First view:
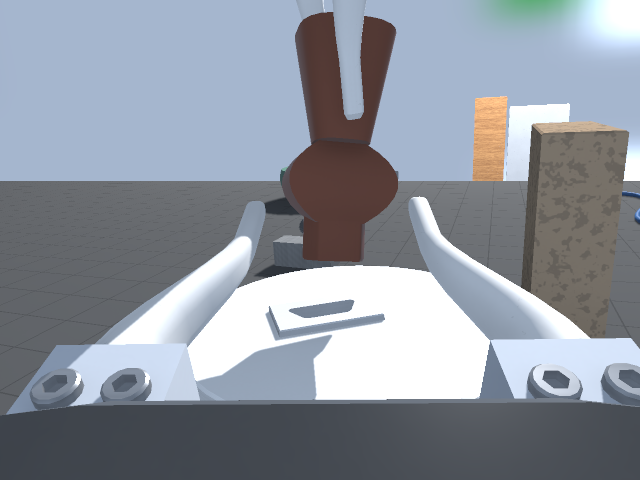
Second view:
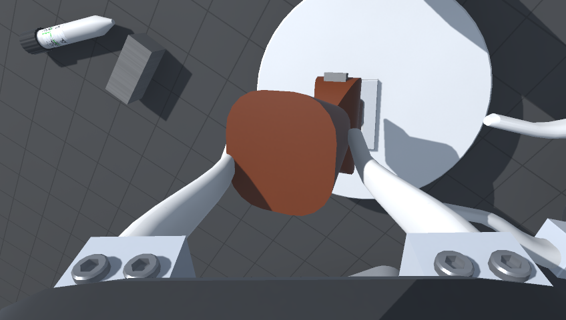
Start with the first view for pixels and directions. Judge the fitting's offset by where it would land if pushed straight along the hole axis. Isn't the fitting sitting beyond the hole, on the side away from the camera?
Yes

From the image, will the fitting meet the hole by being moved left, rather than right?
Yes

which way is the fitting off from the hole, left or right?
right

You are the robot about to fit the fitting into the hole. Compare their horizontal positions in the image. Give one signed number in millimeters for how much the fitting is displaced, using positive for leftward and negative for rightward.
-4.8 mm

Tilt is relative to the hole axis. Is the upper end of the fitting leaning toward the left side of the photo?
No

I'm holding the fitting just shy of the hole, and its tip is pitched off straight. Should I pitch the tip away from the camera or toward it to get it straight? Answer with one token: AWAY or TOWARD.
AWAY

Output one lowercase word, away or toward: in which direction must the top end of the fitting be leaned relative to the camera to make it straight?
toward
